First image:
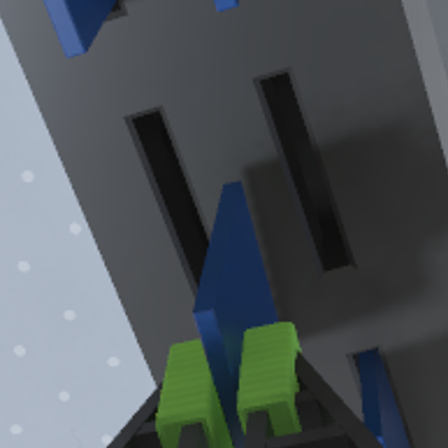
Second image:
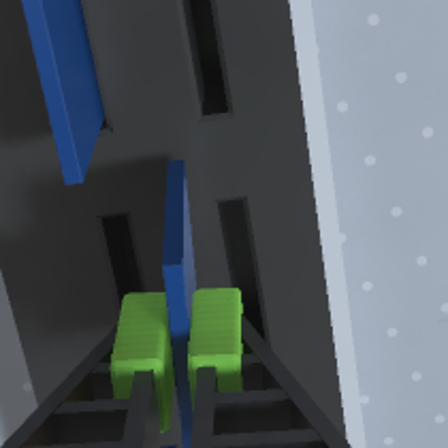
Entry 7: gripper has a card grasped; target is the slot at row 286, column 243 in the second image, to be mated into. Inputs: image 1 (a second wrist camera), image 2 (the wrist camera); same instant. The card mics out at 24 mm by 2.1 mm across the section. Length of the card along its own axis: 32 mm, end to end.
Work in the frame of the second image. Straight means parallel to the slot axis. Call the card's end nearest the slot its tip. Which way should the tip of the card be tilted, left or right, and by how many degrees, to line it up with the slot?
Right, 2.3 degrees
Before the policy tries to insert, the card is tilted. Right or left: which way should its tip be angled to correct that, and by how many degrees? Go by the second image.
Right, 2.3 degrees
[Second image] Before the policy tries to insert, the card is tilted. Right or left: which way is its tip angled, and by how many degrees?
Left, 2.3 degrees
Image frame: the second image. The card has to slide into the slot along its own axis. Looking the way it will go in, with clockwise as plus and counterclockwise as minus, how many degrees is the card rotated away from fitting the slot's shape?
+4.6°
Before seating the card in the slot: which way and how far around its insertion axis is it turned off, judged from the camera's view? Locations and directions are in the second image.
clockwise 4.6°
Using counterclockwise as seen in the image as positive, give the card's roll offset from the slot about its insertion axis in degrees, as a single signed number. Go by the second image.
-4.6
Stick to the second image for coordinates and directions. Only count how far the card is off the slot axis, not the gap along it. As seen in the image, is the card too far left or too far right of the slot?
Too far left
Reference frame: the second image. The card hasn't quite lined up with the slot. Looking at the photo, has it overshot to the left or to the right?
It has overshot to the left.
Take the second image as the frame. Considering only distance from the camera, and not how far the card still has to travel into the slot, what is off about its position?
It is too close to the camera
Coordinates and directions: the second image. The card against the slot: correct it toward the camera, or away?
away
